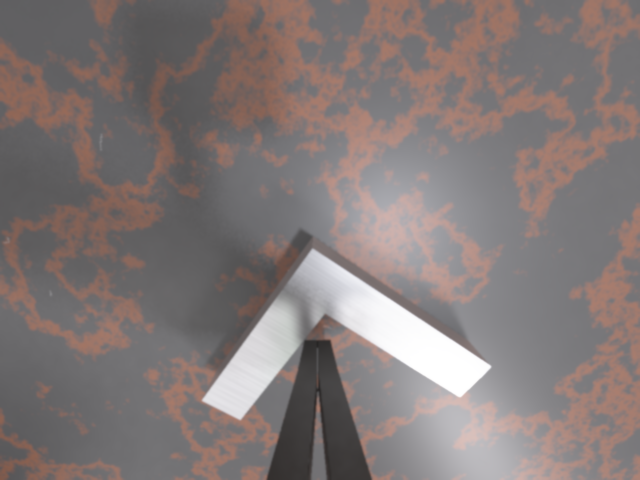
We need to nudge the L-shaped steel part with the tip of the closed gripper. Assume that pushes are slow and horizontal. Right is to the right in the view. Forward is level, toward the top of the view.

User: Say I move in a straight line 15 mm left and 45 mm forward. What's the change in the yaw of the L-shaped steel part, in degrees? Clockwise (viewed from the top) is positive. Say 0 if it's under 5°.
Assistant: 28

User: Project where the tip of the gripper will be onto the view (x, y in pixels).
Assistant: [284, 265]

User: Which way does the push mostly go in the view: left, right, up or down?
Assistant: up

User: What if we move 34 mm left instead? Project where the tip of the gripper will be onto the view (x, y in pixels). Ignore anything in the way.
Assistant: [248, 350]

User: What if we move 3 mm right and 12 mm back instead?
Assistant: [323, 370]
